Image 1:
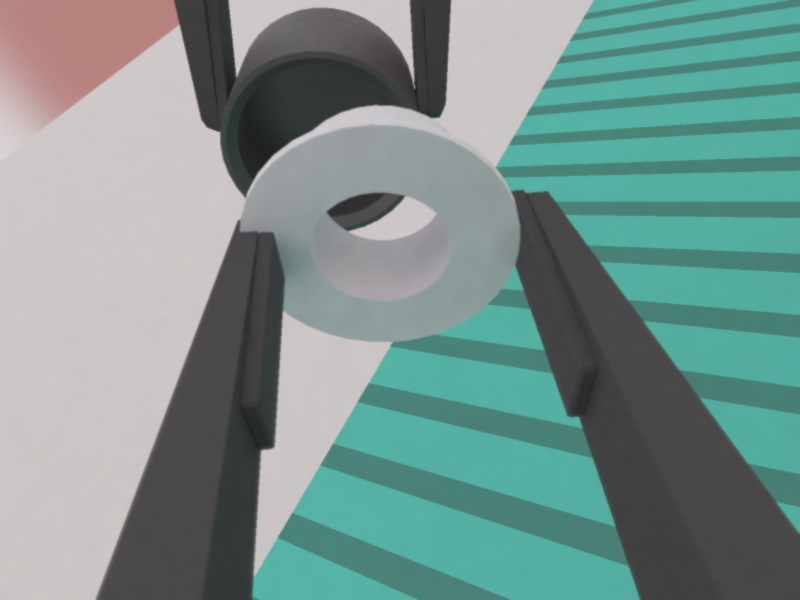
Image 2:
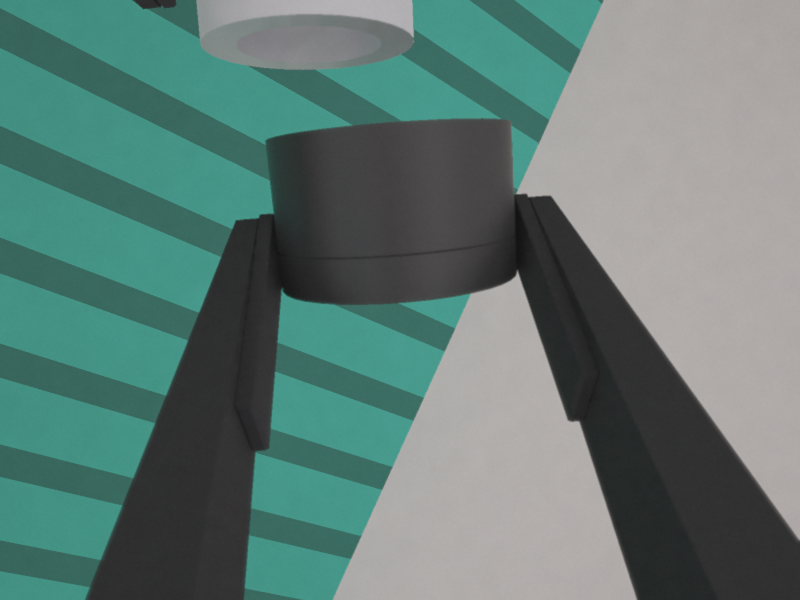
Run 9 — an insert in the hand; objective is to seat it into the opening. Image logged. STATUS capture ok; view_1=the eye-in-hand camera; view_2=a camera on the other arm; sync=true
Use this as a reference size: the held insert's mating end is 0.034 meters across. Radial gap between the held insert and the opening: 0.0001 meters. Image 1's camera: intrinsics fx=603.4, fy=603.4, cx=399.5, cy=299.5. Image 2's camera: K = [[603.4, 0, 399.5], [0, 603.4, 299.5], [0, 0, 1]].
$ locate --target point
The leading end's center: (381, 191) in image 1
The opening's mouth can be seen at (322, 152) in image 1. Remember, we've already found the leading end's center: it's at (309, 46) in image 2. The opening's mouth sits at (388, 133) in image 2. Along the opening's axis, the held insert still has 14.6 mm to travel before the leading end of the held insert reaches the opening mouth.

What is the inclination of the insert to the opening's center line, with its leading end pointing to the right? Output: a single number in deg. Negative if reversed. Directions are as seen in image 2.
-2

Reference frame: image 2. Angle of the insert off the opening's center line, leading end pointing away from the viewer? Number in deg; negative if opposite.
-2

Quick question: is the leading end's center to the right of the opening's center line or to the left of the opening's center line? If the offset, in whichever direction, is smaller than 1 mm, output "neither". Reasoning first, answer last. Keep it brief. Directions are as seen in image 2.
Leading end at (309, 46), opening at (388, 133)
Gap along the axis ≈ 14.6 mm
Pushed straight in, it lands at (318, 138)
Its miss has a component of 69.9 px to the left
Scale that way ≈ 5.98 px/mm
Offset = 69.9 / 5.98 = 11.7 mm
Answer: left

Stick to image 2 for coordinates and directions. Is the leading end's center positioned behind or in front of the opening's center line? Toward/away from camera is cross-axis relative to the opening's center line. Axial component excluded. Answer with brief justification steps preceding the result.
Image 2: leading end at (309, 46), opening at (388, 133)
Image 1: leading end at (381, 191), opening at (322, 152)
Let g be the gap along the axis, d the offset away from image 2's camera, and s the offset to the right in image 2
s ≈ -11.7 mm
In image 2 it looks 14.5 mm out along the axis: 1.0 g - 0.07 d = 14.5
In image 1 it looks 5.5 mm out along the axis: 0.49 g + 0.85 d + 0.21 s = 5.5
Solving: g = 14.6 mm, d = 1.0 mm
Answer: behind
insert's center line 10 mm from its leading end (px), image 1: (381, 224)
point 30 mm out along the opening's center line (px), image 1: (313, 241)
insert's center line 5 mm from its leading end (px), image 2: (307, 13)
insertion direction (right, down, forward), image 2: [0.08, 0.98, 0.20]
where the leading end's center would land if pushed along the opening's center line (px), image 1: (380, 152)

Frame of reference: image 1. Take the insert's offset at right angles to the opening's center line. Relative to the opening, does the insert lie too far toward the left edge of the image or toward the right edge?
It lies too far toward the right edge.

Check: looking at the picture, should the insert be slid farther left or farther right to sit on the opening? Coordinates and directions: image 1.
Farther left
